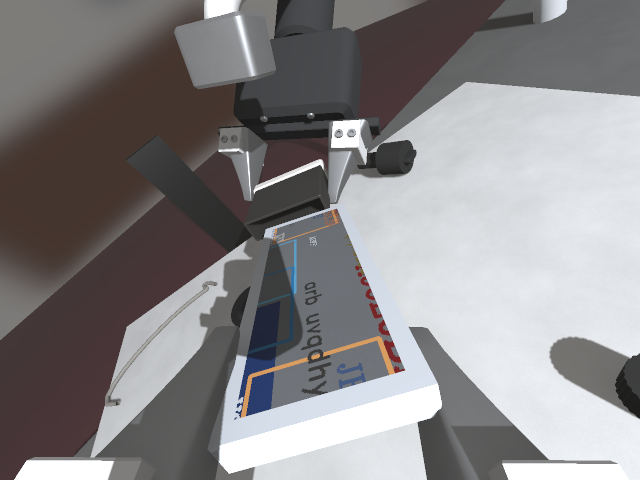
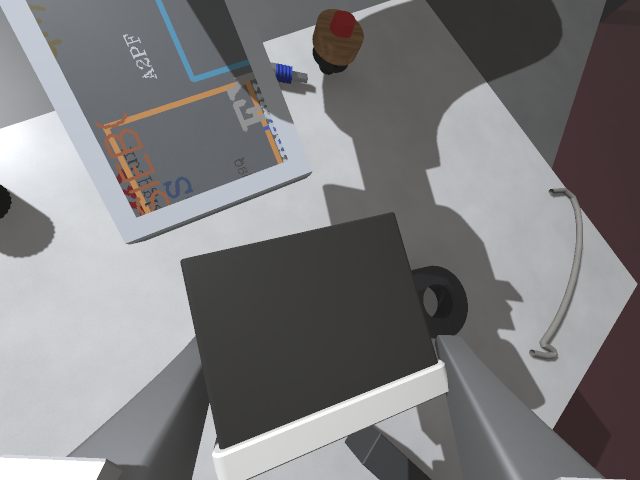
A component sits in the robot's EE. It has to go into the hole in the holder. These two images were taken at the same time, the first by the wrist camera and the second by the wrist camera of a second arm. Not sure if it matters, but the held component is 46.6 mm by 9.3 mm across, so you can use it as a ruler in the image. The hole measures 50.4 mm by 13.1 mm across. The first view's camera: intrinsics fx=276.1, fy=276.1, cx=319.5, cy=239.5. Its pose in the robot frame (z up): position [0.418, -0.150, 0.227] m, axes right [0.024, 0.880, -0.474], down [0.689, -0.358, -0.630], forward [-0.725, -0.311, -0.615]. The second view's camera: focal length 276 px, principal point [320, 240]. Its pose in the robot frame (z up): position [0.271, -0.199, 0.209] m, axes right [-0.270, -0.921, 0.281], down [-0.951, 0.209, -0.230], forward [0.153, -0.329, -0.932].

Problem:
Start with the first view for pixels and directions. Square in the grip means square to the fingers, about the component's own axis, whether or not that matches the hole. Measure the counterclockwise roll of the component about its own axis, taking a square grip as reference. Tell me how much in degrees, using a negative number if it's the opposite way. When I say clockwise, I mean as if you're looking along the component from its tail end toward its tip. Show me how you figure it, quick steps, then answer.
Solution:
Across its tip, its midline runs from [269, 235] to [345, 210]
Square in the fingers, that would run from [267, 224] to [346, 222]
So it's rolled about 18° counterclockwise
=> 18
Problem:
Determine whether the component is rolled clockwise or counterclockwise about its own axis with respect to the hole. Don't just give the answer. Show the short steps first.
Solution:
Across its tip, its midline runs from [269, 235] to [345, 210]
Matched to the hole, that would run from [271, 239] to [343, 206]
So it's rolled about 6° clockwise
=> Clockwise
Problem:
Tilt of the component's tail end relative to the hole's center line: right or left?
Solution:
Right
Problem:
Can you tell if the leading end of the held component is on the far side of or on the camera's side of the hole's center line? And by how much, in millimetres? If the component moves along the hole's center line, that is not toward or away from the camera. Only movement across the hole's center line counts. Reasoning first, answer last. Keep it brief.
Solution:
The first view: tip at [307, 223], hole at [286, 219]
The second view: tip at [227, 208], hole at [293, 238]
Let g be the gap along the axis, d the offset away from the first view's camera, and s the offset to the right in the first view
s ≈ 12.5 mm
In the first view it looks -0.2 mm out along the axis: 0.6 g + 0.8 d - 0.05 s = -0.2
In the second view it looks 11.6 mm out along the axis: 0.99 g - 0.11 d - 0.05 s = 11.6
Solving: g = 11.5 mm, d = -8.1 mm
=> Camera's side, 8.1 mm
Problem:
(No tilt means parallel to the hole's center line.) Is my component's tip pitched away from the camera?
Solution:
Yes.
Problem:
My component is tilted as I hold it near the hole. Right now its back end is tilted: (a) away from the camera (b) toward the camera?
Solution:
b
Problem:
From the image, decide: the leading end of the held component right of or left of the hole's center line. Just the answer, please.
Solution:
Right
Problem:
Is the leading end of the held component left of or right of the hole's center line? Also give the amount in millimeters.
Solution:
Right, 12.5 mm
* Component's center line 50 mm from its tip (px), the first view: [311, 267]
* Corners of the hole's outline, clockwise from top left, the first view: [246, 225], [319, 197], [327, 214], [257, 239]
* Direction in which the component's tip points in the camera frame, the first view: [-0.08, -0.42, 0.91]
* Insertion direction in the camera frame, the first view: [0.01, -0.65, 0.76]
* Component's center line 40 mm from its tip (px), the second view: [154, 47]
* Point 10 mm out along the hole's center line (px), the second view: [284, 202]
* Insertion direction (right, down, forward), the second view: [0.25, 0.96, -0.09]
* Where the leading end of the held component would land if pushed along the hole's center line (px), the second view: [237, 250]
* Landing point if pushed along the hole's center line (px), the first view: [307, 211]
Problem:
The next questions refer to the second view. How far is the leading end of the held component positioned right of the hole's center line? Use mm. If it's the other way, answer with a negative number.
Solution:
-14.8
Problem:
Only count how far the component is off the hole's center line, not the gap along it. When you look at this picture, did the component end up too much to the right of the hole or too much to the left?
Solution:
left
